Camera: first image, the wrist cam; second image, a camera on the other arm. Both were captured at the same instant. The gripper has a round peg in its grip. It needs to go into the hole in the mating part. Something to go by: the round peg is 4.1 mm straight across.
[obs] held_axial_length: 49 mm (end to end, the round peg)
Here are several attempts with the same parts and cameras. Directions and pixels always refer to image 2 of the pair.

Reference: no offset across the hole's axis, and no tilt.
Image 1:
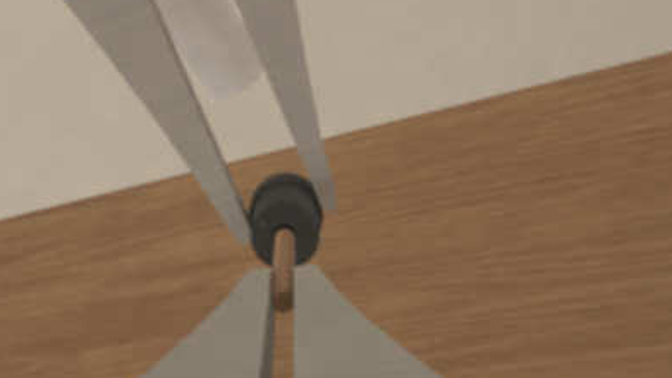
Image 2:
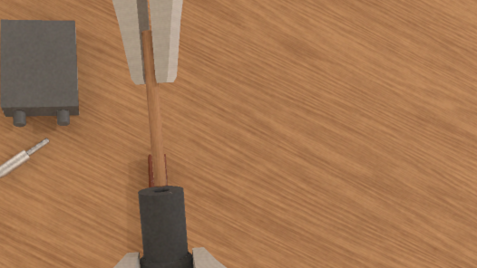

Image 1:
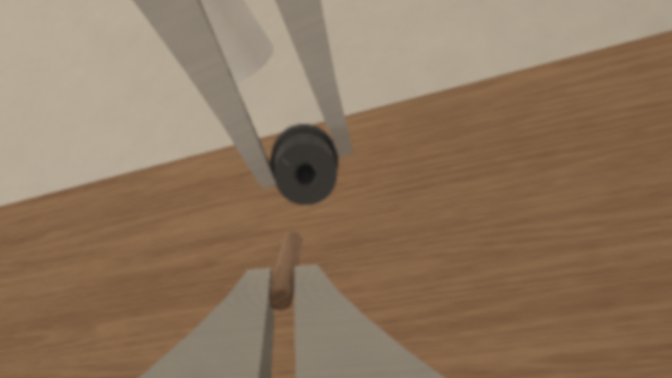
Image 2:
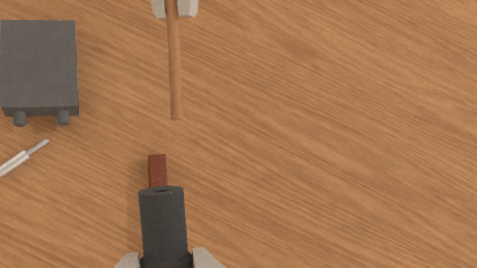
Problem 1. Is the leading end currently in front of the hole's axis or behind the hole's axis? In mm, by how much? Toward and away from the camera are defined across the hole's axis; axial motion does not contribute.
9 mm behind

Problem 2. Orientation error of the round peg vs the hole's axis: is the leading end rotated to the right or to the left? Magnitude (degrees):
2° left

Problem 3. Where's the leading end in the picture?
[176, 120]

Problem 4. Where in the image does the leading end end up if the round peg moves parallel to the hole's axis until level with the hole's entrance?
[181, 183]
